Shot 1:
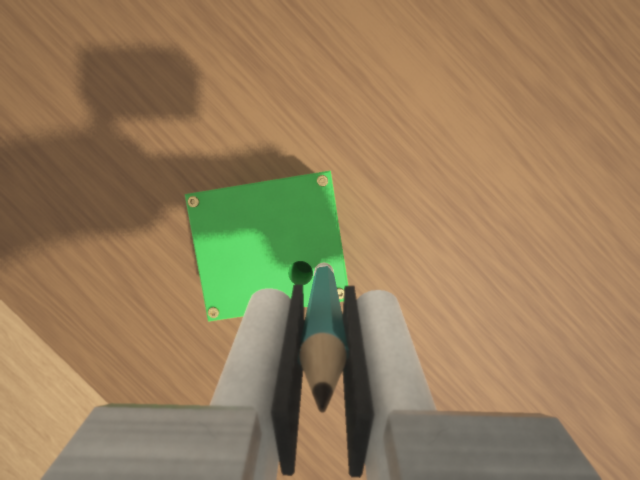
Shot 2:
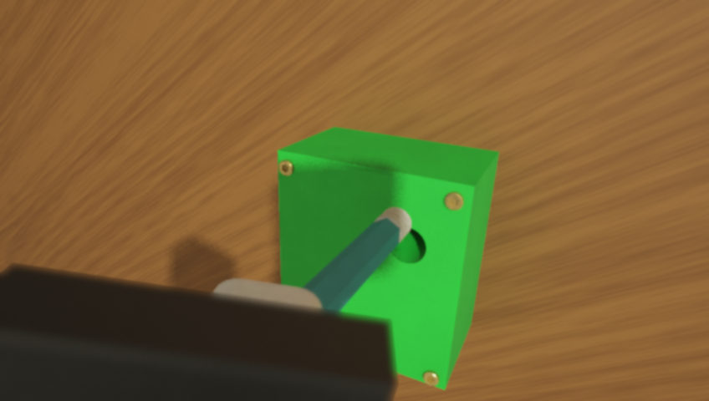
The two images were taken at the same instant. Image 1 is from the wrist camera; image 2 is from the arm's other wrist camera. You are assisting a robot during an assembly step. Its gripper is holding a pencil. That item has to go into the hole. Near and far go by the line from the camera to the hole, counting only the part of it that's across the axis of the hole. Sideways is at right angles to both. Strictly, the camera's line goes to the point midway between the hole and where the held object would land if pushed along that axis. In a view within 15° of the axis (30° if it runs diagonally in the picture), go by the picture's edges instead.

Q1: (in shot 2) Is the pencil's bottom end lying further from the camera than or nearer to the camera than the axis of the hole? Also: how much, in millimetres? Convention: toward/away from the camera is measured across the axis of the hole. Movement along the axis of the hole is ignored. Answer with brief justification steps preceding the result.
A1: Leading end at (397, 220), hole at (406, 245)
Gap along the axis ≈ 10.5 mm
Pushed straight in, it lands at (408, 209)
Its miss has a component of 27.7 px nearer to the camera
Scale that way ≈ 2.45 px/mm
Offset = 27.7 / 2.45 = 11.3 mm
Answer: nearer, 11.3 mm

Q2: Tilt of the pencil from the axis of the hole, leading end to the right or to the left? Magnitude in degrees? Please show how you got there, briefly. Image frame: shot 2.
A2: Leading end at (397, 220)
50 mm back along its center line: (323, 297)
If it were straight, that would be at (323, 297)
The difference has a component of 0.0 px to the right
At about 4.22 px/mm, that's 0.0 / 4.22 = 0.0 mm
Its rear end leans asin(0.0 / 50) = 0° that way
Answer: 0°

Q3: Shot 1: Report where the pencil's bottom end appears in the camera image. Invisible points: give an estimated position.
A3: (324, 271)

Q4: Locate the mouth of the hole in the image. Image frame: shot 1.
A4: (300, 273)

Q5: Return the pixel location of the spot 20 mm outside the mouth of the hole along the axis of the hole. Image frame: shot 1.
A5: (296, 280)

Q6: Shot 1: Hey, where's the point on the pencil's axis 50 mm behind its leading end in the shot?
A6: (323, 298)

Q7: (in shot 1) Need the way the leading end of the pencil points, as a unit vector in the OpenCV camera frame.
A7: [0.02, -0.05, 1.00]

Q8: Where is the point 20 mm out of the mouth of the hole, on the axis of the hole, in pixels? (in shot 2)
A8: (385, 270)

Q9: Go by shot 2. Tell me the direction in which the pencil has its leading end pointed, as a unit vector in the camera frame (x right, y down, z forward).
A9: [0.43, -0.33, 0.84]

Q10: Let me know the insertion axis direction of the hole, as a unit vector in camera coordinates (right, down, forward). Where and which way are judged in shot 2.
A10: [0.43, -0.33, 0.84]

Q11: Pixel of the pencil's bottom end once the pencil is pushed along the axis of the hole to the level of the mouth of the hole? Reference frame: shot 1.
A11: (324, 268)
